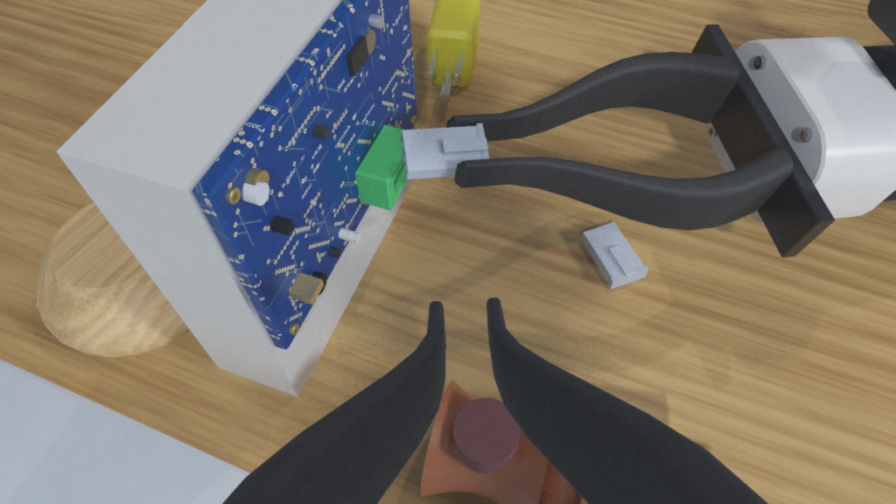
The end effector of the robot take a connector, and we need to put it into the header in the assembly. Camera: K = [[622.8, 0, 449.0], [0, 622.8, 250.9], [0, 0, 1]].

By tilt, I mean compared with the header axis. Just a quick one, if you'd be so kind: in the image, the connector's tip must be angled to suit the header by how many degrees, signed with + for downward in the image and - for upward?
-19°
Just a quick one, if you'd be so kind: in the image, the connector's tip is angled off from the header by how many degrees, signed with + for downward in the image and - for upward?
+19°
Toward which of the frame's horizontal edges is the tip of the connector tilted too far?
Toward the bottom edge
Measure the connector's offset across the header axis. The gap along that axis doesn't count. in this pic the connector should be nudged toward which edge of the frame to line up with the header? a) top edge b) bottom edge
b
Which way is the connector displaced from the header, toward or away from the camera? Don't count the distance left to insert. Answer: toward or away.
toward
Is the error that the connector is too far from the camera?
No
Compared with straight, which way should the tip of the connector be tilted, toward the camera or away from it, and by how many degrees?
Away from the camera, 26°
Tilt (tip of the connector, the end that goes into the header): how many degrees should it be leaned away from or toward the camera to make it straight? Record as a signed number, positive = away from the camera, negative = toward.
26°
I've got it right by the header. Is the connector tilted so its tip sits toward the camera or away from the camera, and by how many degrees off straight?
Tip toward the camera, 26°
